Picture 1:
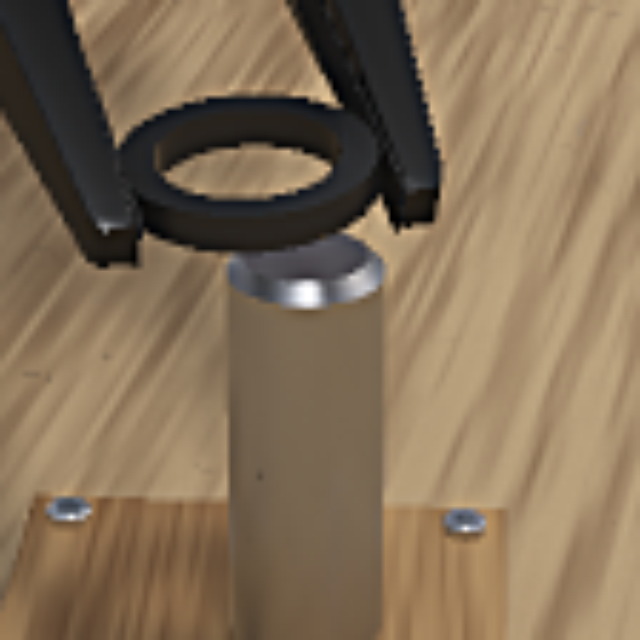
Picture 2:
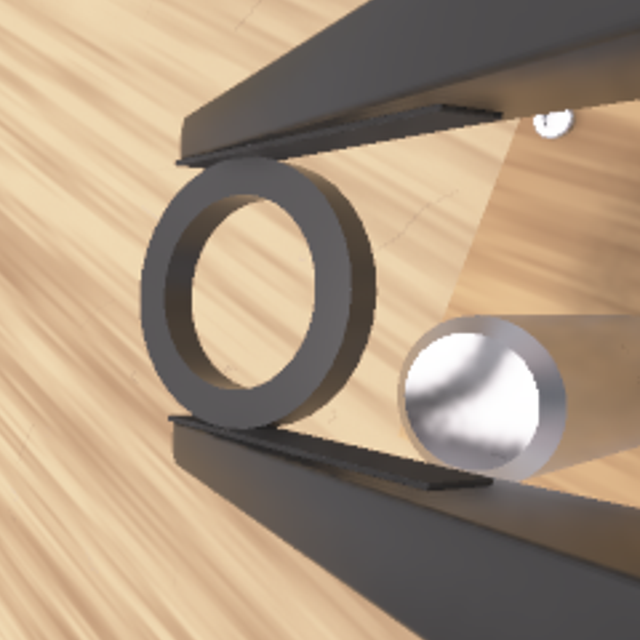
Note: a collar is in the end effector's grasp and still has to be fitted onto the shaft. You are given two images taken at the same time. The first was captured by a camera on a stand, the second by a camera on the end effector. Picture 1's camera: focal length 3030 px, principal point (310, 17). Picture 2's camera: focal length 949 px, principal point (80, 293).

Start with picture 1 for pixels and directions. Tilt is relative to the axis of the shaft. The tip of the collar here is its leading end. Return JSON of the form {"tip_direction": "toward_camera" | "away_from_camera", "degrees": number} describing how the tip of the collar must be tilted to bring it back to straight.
{"tip_direction": "toward_camera", "degrees": 3.6}

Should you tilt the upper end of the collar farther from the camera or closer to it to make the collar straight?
farther

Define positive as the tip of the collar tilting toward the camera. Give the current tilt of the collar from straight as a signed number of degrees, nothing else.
-3.6

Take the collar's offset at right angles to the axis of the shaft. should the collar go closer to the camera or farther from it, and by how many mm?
farther from the camera, 18 mm

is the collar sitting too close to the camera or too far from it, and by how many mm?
too close to the camera, 18 mm

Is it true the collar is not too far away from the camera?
Yes

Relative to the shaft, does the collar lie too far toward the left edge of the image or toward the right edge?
It lies too far toward the left edge.
